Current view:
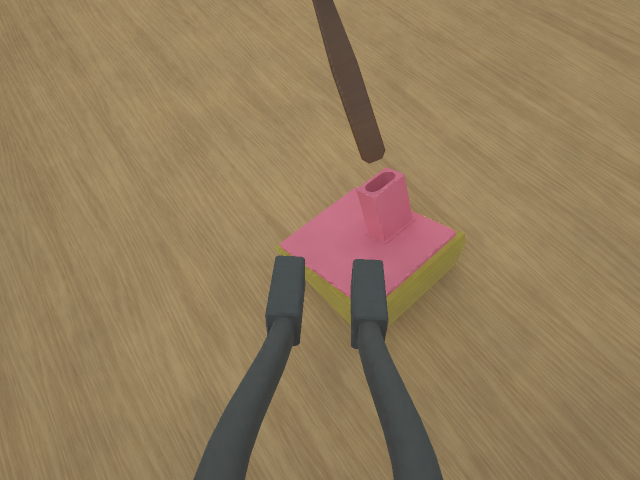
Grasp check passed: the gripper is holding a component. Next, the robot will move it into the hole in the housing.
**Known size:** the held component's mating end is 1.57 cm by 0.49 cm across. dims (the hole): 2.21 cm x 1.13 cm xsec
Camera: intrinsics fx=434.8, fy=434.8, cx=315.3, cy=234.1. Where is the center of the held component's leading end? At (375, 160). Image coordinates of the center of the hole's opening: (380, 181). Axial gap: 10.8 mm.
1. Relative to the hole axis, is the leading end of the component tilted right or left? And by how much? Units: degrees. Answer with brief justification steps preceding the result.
Leading end at (375, 160)
50 mm back along its center line: (349, 80)
If it were straight, that would be at (358, 83)
The difference has a component of 8.3 px left
At about 1.82 px/mm, that's 8.3 / 1.82 = 4.6 mm
Its back end leans asin(4.6 / 50) = 5° that way, so its leading end points right
Answer: Right, 5 degrees
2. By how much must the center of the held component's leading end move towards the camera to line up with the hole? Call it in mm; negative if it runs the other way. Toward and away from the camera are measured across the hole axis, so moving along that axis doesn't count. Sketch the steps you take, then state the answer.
Leading end at (375, 160), hole at (380, 181)
Gap along the axis ≈ 10.8 mm
Pushed straight in, it lands at (378, 174)
Its miss has a component of 7.0 px farther from the camera
Scale that way ≈ 0.9 px/mm
Offset = 7.0 / 0.9 = 7.8 mm
Answer: +7.8
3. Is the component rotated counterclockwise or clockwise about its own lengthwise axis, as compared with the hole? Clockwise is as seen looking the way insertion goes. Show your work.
Across its leading end, its midline runs from (368, 163) to (382, 157)
Matched to the hole, that would run from (369, 163) to (380, 157)
So it's rolled about 28° clockwise
Answer: Clockwise
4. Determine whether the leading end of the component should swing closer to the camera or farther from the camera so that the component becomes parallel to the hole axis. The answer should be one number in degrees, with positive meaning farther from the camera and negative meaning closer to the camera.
+13
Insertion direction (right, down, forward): [0.28, 0.73, 0.62]
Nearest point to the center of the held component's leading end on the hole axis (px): (376, 167)
